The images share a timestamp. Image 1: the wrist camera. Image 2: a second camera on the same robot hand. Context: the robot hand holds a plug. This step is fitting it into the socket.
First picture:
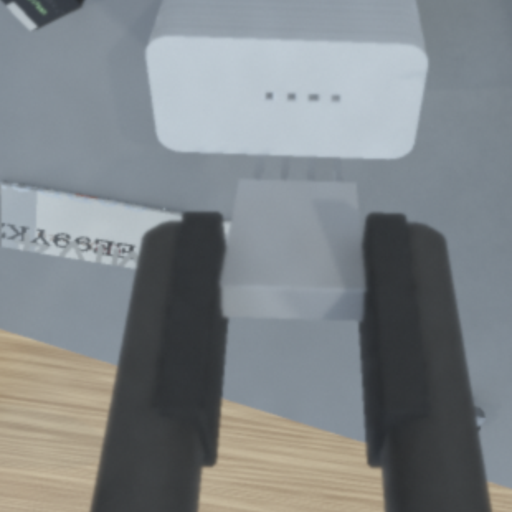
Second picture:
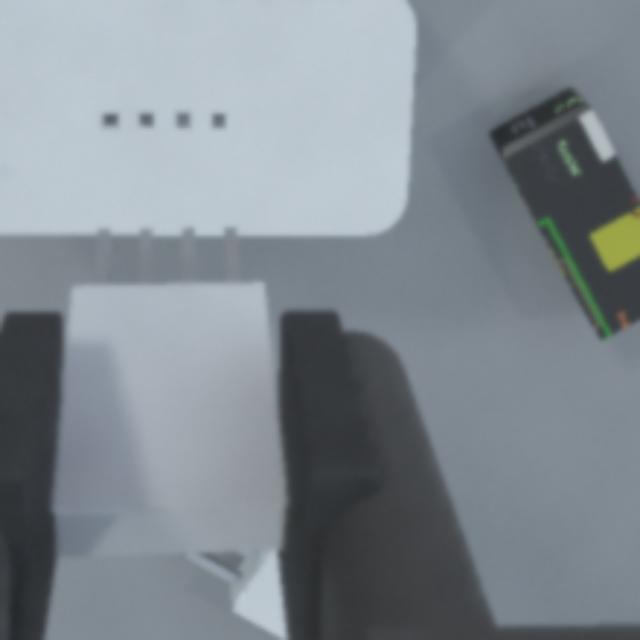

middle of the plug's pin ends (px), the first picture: x=298, y=160
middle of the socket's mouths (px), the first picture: x=302, y=97
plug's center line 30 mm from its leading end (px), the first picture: x=293, y=269
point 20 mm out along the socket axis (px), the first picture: x=300, y=164
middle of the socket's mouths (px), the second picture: x=164, y=121
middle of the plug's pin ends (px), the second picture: x=167, y=232
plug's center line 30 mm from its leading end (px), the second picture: x=169, y=461
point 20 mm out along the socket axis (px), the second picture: x=165, y=192
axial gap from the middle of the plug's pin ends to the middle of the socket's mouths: 22 mm
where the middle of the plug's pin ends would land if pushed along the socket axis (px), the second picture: x=166, y=148
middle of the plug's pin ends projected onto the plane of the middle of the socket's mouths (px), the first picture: x=301, y=84

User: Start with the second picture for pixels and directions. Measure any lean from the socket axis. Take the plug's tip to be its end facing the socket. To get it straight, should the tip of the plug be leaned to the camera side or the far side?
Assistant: Lean it 14° to the far side.

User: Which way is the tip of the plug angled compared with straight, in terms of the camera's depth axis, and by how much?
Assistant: Toward the camera, 14°

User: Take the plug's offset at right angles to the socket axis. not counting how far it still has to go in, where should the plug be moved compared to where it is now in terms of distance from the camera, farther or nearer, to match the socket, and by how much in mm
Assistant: nearer, 4 mm

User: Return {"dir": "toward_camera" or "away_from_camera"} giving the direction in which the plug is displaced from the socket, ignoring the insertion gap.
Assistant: {"dir": "away_from_camera"}

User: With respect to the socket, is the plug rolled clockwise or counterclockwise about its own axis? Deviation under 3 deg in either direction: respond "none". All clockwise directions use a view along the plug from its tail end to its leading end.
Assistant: none
